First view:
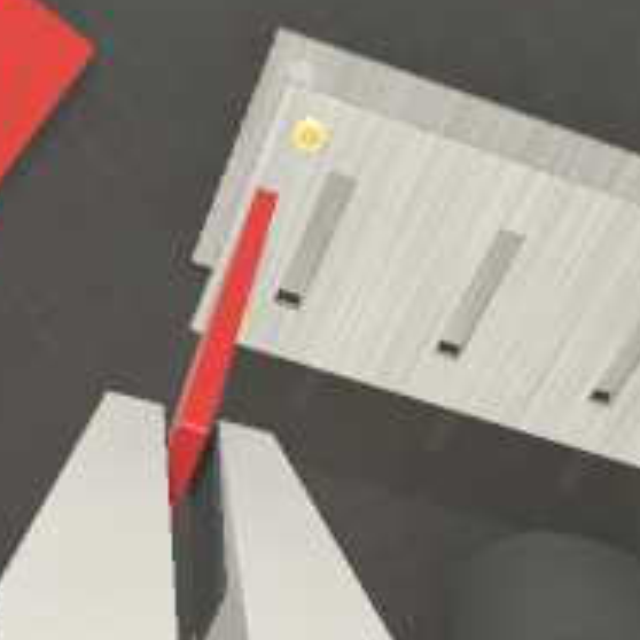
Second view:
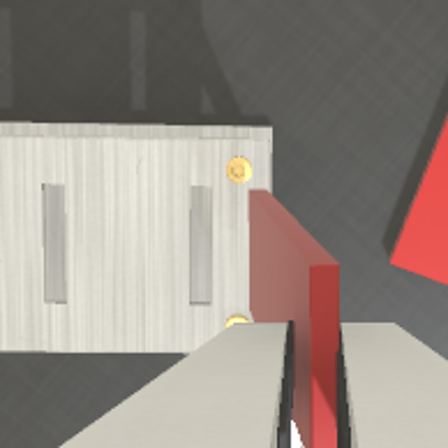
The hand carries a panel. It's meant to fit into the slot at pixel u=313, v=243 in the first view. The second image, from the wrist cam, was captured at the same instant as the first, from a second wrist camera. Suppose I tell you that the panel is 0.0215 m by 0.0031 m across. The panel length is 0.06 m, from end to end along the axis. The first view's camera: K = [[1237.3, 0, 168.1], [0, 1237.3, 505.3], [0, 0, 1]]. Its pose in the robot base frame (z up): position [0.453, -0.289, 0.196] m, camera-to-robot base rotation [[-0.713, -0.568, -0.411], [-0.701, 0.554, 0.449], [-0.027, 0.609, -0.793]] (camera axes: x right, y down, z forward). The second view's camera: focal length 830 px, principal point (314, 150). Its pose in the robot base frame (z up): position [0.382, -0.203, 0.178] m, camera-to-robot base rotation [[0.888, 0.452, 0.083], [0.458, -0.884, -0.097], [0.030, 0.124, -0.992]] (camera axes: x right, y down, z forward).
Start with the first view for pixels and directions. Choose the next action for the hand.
Tilt the panel's tail end 9° to the right, pivoting on its tip. Move the panel 10.4 mm to the right and 3.5 mm away from the viewer. Then push it straight in.

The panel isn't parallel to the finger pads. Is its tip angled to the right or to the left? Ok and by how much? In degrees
11° right
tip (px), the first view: (242, 256)
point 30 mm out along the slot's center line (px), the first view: (328, 345)
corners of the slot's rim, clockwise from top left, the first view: (330, 170), (357, 179), (298, 311), (273, 303)
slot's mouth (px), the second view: (201, 246)
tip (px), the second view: (257, 249)
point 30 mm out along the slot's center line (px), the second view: (180, 293)
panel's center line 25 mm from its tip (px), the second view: (277, 284)
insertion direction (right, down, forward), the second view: [-0.03, -0.12, 0.99]
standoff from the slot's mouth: 8.7 mm
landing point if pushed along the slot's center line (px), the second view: (259, 238)
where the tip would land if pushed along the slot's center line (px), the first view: (241, 230)

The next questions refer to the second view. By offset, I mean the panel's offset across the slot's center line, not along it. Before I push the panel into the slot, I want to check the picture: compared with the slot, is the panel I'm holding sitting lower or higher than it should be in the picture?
higher

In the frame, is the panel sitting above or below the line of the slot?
Above

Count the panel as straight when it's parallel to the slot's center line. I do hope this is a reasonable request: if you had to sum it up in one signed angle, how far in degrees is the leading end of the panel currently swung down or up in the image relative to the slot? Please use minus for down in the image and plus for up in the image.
-2°

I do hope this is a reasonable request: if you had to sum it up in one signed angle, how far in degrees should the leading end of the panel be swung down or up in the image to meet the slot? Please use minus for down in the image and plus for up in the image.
+2°

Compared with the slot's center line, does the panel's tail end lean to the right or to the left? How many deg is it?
9° right
